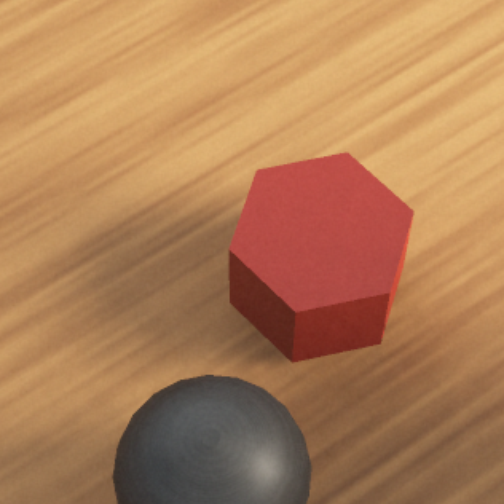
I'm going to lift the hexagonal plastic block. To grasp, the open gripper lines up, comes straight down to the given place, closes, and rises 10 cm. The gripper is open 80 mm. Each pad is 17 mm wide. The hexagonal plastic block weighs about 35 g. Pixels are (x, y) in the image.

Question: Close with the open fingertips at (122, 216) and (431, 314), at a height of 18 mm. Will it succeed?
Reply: Yes
